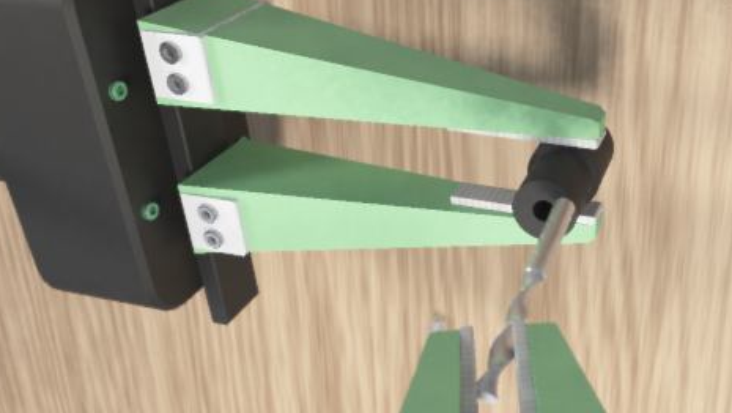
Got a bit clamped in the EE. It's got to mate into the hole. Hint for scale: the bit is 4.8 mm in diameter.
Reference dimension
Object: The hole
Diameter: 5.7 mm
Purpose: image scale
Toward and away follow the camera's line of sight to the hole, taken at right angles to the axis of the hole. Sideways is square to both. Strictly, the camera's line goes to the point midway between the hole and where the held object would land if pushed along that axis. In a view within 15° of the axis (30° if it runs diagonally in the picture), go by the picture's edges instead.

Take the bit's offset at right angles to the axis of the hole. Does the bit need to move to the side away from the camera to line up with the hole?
Yes

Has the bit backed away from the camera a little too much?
No

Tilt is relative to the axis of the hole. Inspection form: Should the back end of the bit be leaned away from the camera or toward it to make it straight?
The back end should be leaned 2° toward the camera.

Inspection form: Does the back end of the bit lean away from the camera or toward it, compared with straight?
The back end leans 2° away from the camera.

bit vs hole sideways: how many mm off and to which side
3.6 mm, right

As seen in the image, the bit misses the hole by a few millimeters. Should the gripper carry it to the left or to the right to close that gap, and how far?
To the left, 3.6 mm

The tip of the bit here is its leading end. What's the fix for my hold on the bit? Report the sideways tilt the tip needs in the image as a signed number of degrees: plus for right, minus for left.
2°

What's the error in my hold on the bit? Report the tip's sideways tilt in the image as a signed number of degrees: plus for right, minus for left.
-2°

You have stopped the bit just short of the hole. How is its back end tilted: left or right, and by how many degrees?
Right, 2°
